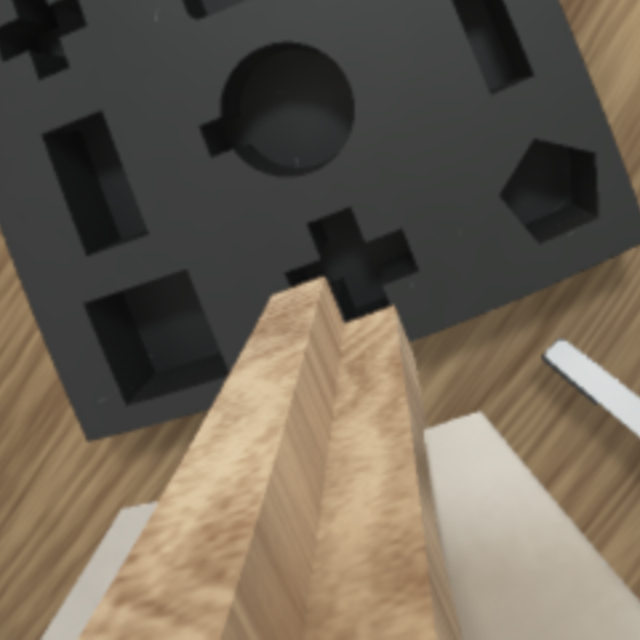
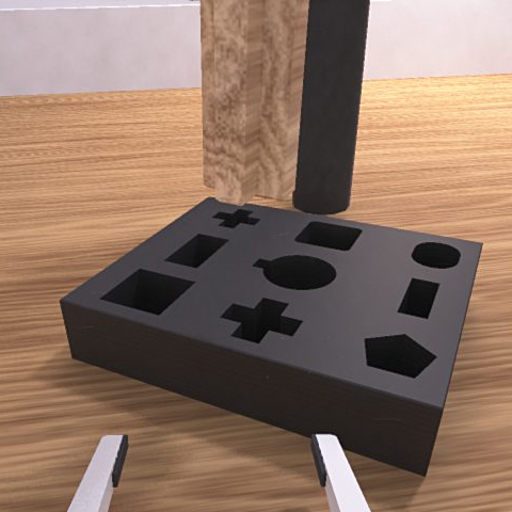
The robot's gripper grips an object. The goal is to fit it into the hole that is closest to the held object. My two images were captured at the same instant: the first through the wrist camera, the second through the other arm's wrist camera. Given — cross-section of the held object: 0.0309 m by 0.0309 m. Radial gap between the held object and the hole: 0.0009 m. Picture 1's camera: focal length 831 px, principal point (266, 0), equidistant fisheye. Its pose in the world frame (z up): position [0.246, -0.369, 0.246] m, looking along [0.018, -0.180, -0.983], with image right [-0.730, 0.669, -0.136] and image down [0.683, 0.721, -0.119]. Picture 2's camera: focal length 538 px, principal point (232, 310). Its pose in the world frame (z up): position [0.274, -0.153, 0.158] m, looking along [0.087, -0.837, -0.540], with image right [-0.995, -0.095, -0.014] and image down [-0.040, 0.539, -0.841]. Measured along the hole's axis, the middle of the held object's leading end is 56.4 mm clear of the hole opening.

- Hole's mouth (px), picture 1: (351, 272)
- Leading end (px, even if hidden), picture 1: (328, 356)
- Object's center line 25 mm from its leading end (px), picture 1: (320, 399)
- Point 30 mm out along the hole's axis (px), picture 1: (346, 299)
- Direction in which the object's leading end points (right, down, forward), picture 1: [0.12, 0.14, 0.98]
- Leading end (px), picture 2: (248, 190)
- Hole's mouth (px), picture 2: (261, 319)
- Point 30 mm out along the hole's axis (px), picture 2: (262, 254)
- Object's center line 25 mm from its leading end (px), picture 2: (250, 118)
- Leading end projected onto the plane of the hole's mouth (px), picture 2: (248, 321)
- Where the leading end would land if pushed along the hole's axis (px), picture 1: (342, 291)

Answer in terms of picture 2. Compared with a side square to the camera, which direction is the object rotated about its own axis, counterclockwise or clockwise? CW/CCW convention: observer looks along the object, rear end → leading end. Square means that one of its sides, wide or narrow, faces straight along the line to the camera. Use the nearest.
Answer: Clockwise
